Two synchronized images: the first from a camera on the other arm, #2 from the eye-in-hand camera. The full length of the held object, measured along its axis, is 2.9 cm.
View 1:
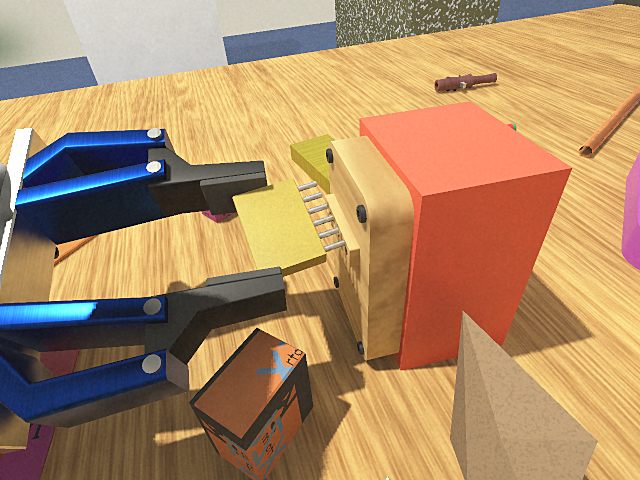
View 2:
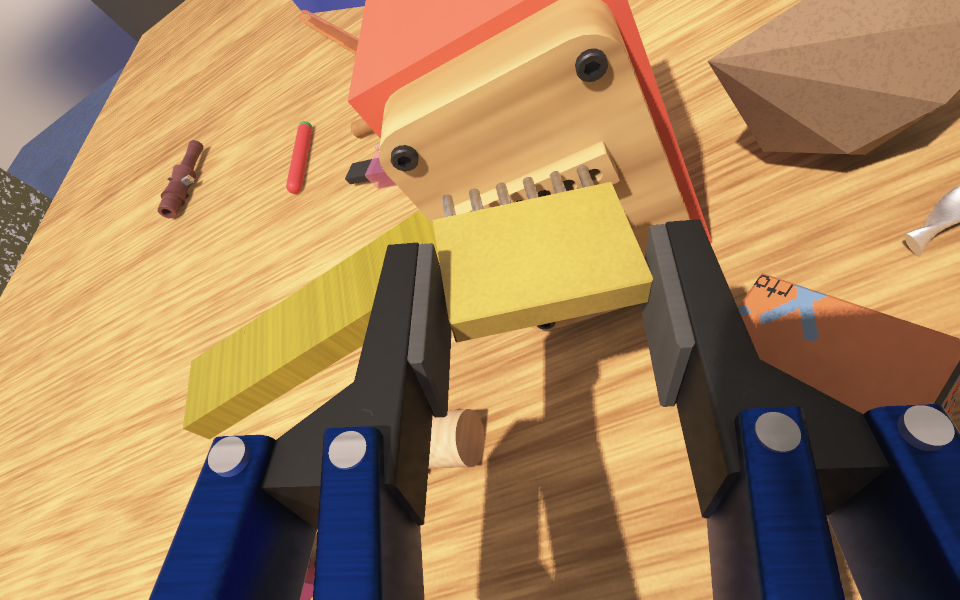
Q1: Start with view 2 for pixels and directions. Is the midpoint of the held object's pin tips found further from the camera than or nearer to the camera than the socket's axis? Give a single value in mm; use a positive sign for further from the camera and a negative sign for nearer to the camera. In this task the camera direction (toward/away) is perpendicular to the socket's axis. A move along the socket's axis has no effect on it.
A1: -7.0
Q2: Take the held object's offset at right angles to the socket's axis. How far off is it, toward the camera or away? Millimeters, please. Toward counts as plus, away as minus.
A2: +7.0 mm
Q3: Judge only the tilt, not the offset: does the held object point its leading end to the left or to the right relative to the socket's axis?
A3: Left
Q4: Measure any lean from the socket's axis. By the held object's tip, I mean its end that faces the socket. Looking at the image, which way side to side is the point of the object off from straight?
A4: Left
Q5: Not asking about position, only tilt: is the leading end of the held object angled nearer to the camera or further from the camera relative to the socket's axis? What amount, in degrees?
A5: 1.8° nearer
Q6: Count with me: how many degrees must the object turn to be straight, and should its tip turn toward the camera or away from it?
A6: 1.8 degrees, away from the camera.
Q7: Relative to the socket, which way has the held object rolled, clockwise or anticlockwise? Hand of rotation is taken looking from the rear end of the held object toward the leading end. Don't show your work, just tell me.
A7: Clockwise
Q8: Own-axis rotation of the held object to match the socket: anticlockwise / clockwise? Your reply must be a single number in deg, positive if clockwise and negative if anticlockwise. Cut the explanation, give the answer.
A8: -22.0
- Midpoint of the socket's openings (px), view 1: (336, 228)
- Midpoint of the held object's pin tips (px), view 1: (329, 211)
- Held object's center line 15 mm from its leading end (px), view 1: (287, 225)
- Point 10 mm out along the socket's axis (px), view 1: (308, 234)
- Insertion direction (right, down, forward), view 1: [0.97, -0.19, 0.13]
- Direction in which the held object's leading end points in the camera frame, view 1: [0.93, -0.32, 0.17]
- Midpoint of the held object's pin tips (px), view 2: (514, 183)
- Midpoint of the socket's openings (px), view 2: (532, 201)
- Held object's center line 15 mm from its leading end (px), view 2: (532, 244)
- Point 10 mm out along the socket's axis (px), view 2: (536, 239)
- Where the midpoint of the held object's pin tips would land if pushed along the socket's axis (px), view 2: (513, 176)
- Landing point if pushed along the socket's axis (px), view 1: (335, 210)
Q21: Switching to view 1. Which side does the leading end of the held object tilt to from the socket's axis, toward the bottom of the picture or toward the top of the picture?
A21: Up
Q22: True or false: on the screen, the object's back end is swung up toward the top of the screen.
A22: False
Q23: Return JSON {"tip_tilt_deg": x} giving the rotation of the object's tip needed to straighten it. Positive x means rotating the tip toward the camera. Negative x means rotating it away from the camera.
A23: {"tip_tilt_deg": 2.4}
